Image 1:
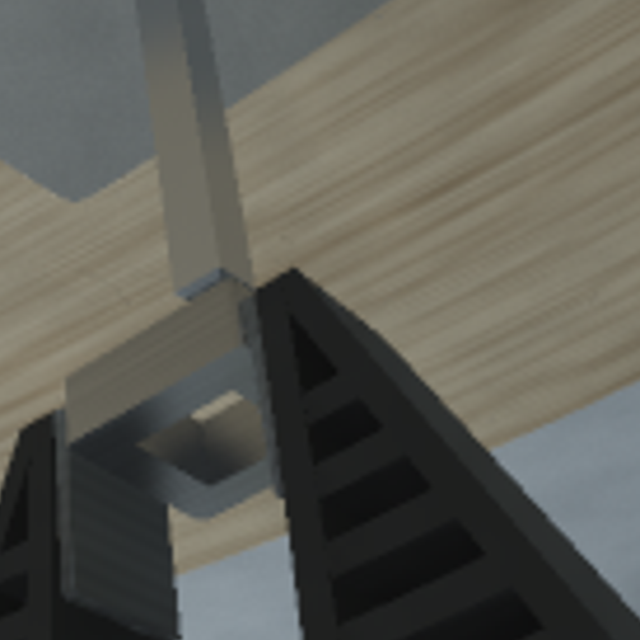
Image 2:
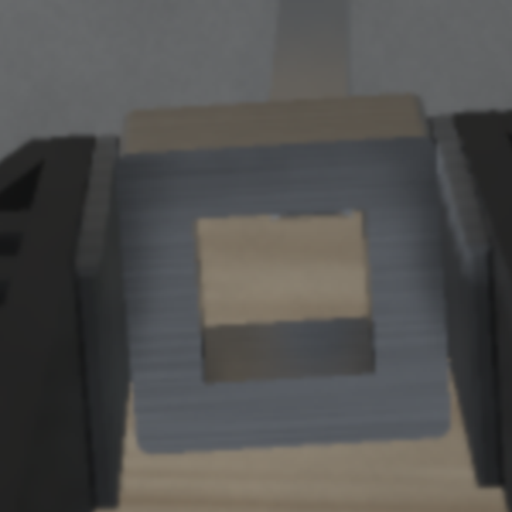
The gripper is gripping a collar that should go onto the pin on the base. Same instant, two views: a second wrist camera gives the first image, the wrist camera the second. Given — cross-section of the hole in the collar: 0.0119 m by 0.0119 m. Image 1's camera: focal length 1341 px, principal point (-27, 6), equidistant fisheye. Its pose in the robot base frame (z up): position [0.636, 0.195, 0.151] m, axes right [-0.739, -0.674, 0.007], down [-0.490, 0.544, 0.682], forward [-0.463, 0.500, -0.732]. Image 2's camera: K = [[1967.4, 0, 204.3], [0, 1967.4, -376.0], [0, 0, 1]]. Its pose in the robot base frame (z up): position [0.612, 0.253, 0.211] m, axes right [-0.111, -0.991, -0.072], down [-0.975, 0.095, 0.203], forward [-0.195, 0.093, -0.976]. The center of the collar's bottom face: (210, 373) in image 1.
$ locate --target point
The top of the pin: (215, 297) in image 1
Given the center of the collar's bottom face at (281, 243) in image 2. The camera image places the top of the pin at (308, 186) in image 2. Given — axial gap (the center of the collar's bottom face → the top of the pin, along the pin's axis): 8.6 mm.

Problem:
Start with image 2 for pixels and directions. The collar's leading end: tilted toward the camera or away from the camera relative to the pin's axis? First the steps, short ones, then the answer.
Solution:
Leading end at (281, 243)
10 mm back along its center line: (285, 308)
If it were straight, that would be at (276, 319)
The difference has a component of 11.1 px toward the camera
At about 13.35 px/mm, that's 11.1 / 13.35 = 0.8 mm
Its tail end leans asin(0.8 / 10) = 5° that way, so its leading end points away from the camera
Final answer: away
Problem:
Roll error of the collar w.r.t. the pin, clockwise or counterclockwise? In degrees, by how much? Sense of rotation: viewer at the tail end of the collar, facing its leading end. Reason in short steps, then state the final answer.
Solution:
Across its leading end, its midline runs from (131, 252) to (431, 234)
Matched to the pin, that would run from (131, 255) to (431, 232)
So it's rolled about 1° clockwise
Final answer: clockwise, 1°
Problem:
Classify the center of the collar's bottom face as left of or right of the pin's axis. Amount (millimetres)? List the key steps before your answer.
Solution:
Leading end at (281, 243), pin at (308, 186)
Gap along the axis ≈ 8.6 mm
Pushed straight on, it lands at (285, 186)
Its miss has a component of 23.9 px left
Scale that way ≈ 12.99 px/mm
Offset = 23.9 / 12.99 = 1.8 mm
Final answer: left, 1.8 mm
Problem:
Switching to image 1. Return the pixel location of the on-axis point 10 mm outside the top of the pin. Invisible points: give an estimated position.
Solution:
(227, 378)
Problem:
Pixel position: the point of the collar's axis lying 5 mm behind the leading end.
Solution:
(216, 413)
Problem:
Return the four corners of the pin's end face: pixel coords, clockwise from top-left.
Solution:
(183, 298), (219, 278), (247, 295), (211, 315)
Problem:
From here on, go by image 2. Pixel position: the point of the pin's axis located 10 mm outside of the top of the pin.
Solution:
(306, 253)
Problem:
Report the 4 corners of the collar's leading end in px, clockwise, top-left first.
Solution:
(120, 108), (423, 90), (439, 376), (142, 393)
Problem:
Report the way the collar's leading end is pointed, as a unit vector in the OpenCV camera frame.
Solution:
[0.01, -0.12, 0.99]
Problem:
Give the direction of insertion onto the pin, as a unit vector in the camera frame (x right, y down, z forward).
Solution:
[0.07, -0.20, 0.98]
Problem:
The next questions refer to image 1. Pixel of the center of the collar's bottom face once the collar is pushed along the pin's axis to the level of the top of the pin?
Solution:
(201, 304)
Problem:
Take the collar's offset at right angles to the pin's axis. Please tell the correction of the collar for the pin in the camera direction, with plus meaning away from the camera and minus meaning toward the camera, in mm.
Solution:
-1.0 mm
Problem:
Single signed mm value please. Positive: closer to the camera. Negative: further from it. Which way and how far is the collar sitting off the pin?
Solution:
-1.0
